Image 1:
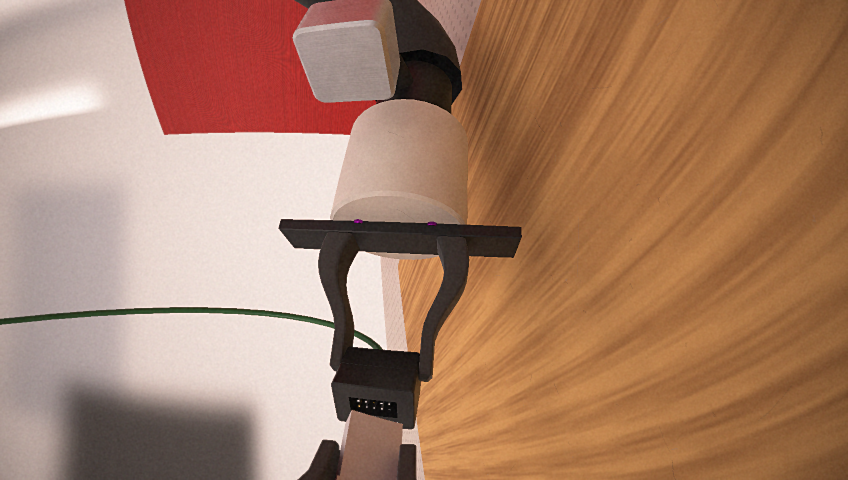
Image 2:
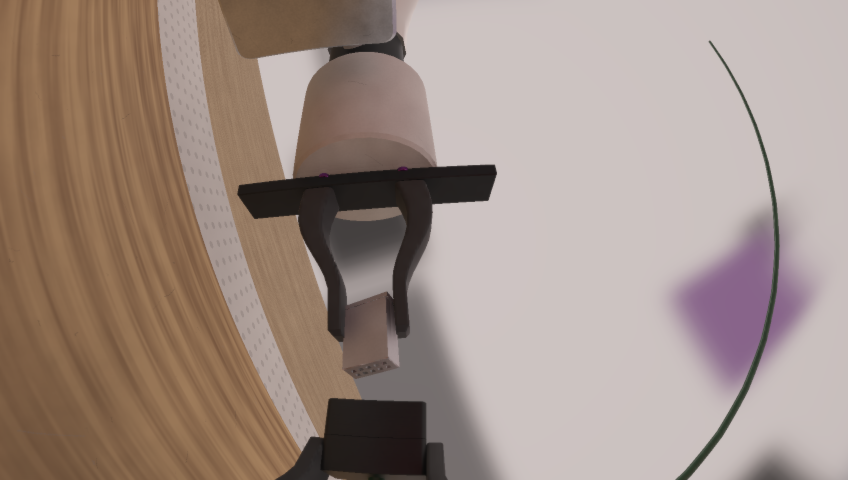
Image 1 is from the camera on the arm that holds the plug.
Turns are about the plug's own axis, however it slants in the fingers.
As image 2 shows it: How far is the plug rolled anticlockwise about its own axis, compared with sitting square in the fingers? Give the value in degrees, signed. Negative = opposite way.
22
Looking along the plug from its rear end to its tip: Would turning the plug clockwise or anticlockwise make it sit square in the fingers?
anticlockwise
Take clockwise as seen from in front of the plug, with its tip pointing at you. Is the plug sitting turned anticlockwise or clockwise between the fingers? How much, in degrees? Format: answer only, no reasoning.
anticlockwise, 22°
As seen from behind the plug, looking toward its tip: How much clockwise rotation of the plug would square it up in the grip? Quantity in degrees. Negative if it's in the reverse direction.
-22
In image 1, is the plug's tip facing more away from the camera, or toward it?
away
